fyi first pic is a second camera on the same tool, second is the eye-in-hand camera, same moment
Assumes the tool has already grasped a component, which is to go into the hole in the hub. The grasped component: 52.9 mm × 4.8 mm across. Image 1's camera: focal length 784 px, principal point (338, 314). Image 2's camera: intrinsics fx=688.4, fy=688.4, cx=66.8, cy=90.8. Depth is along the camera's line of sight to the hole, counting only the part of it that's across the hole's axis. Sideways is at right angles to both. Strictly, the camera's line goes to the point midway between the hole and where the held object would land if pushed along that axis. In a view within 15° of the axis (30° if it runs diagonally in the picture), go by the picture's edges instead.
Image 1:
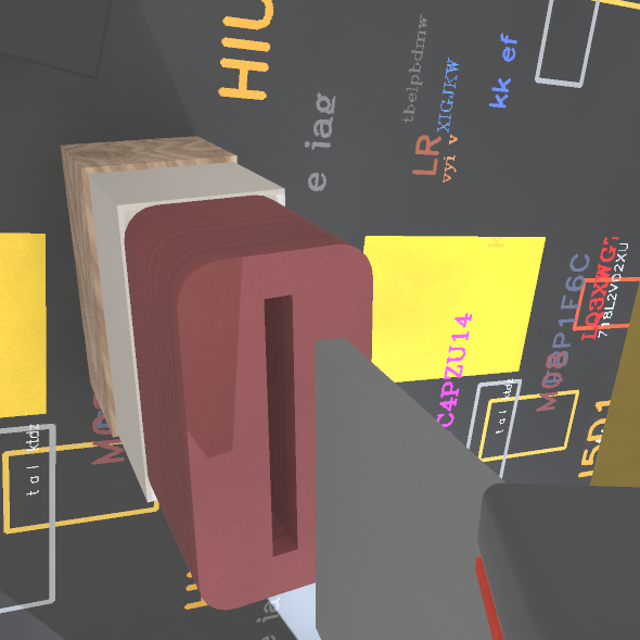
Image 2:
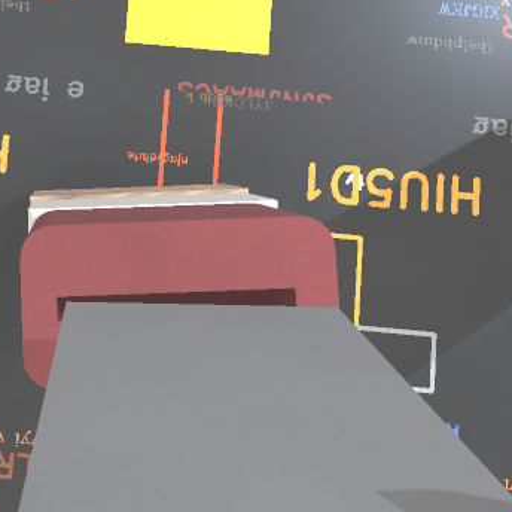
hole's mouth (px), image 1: (282, 433)
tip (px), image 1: (329, 490)
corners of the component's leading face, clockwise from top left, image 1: (314, 340), (344, 337), (341, 621), (315, 627)
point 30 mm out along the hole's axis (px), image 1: (356, 524)
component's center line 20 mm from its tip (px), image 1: (373, 556)
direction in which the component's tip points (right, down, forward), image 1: [-0.33, -0.27, 0.91]
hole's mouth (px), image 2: (176, 304)
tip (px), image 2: (200, 316)
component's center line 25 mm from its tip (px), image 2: (218, 371)
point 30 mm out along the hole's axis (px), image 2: (203, 341)
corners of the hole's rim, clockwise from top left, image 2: (56, 296), (295, 288), (297, 312), (57, 320)
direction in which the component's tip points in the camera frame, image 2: [0.08, -0.03, 1.00]
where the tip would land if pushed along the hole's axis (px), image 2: (185, 297)
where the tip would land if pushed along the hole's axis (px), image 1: (289, 441)
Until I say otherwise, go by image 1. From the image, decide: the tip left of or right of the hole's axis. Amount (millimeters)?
0 mm
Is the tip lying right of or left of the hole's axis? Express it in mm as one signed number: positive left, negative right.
0
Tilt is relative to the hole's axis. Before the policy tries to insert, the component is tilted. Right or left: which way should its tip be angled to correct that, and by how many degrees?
Left, 3 degrees
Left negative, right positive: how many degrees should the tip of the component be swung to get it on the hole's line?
-3°
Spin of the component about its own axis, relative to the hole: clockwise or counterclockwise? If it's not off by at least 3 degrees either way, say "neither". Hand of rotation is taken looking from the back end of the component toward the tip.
neither
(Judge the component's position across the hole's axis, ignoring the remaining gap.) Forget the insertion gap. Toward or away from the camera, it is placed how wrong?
Too far away from the camera
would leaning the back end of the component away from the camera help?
yes
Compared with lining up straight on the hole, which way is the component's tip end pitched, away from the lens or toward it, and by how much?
Away from the lens, 7°
